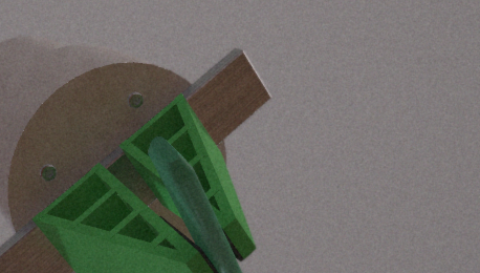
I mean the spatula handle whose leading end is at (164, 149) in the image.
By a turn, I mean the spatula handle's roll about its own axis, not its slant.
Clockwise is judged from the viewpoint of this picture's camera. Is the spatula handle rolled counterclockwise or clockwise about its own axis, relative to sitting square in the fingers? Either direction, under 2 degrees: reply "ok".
Clockwise
